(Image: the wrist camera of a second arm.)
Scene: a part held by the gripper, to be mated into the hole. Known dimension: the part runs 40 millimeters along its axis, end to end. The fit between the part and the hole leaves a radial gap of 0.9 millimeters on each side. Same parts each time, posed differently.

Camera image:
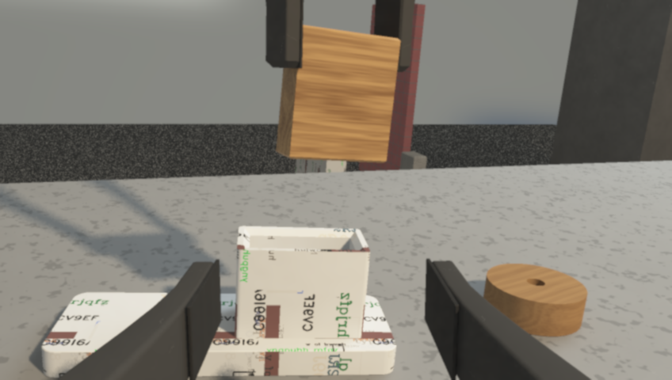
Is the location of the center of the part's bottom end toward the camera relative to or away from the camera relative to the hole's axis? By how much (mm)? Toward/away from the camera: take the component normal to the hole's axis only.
Toward, 0.6 mm
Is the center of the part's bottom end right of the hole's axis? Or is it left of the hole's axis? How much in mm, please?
Right, 7.9 mm
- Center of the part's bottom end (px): (331, 157)
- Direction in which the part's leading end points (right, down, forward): [-0.10, 0.98, 0.18]

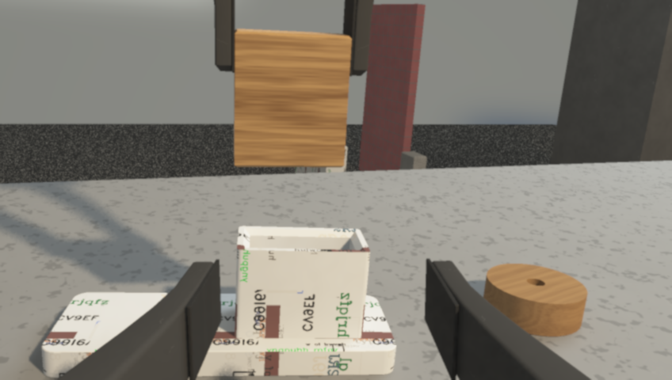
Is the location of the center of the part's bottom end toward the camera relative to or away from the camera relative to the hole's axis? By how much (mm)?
Toward, 6.0 mm
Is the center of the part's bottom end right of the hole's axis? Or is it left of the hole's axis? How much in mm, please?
Left, 6.1 mm
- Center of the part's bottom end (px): (288, 162)
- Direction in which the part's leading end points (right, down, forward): [-0.05, 0.95, 0.30]

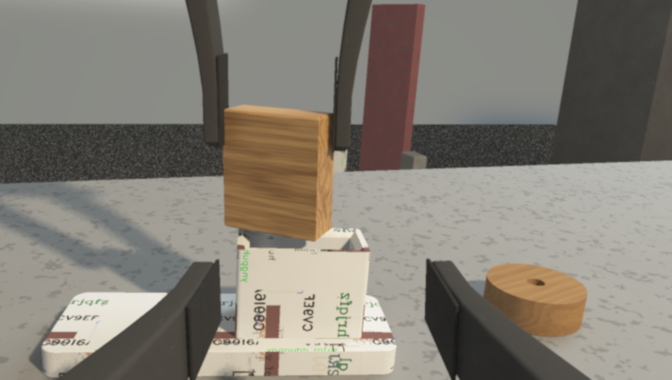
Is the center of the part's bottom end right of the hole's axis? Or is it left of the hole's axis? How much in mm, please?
Left, 8.5 mm
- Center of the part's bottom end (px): (277, 228)
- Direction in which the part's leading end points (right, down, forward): [-0.03, 0.96, 0.27]

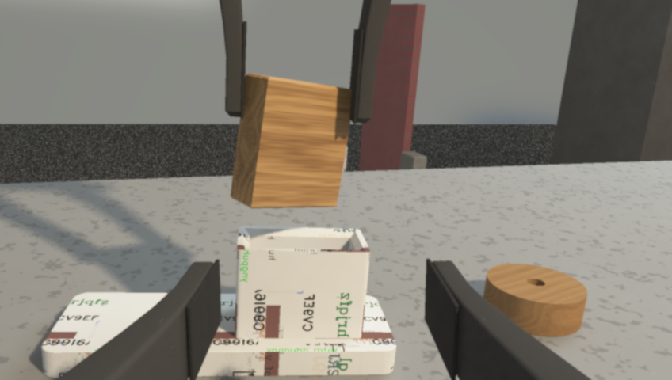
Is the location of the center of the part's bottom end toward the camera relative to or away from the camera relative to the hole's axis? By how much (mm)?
Toward, 2.3 mm
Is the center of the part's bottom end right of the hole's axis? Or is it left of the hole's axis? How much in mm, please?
Left, 6.6 mm
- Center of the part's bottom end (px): (284, 203)
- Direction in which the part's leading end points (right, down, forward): [-0.16, 0.97, 0.18]

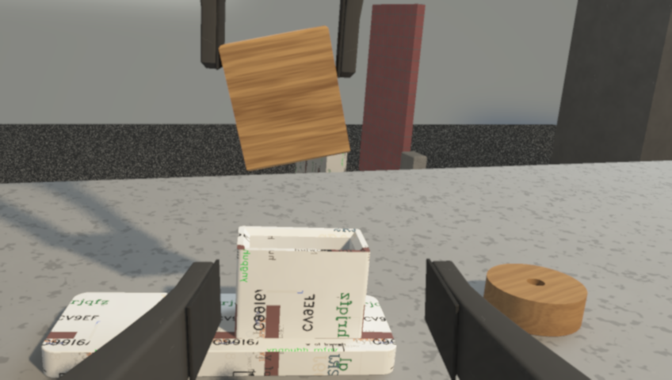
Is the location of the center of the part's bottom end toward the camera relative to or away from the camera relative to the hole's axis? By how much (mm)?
Away, 2.2 mm
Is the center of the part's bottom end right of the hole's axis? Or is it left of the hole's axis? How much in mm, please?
Left, 2.7 mm
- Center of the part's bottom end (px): (299, 157)
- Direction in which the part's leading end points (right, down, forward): [0.18, 0.94, 0.29]

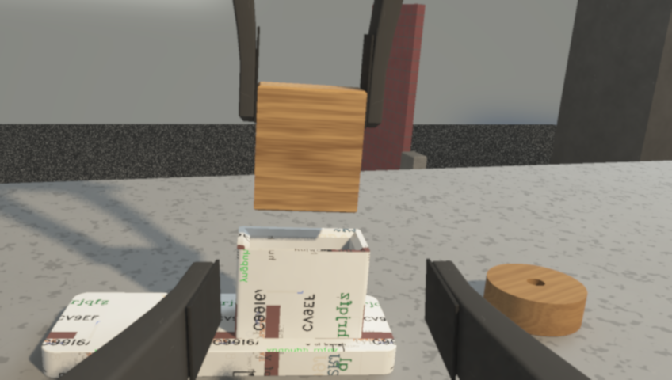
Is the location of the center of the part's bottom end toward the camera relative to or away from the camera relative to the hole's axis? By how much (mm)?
0.0 mm
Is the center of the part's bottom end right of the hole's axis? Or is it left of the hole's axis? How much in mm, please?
0.0 mm
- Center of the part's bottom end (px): (304, 206)
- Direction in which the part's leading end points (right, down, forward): [-0.07, 0.96, 0.26]

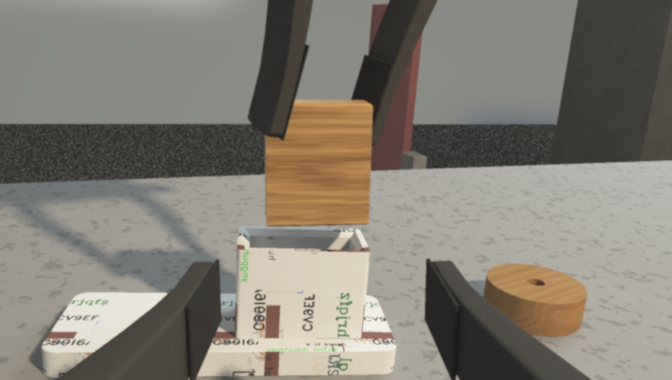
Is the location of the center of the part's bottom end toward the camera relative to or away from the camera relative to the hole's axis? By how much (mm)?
Away, 0.2 mm
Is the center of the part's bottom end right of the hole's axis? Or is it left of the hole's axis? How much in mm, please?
Right, 4.3 mm
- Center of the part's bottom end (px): (316, 220)
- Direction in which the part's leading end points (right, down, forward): [-0.02, 0.97, 0.24]

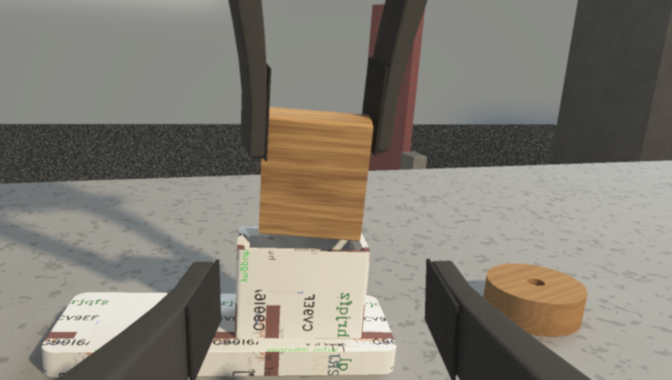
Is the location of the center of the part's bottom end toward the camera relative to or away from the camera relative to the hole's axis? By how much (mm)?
Away, 0.5 mm
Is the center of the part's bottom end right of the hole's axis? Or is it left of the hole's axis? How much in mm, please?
Right, 2.5 mm
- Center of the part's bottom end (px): (310, 229)
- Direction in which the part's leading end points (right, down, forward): [-0.08, 0.93, 0.37]
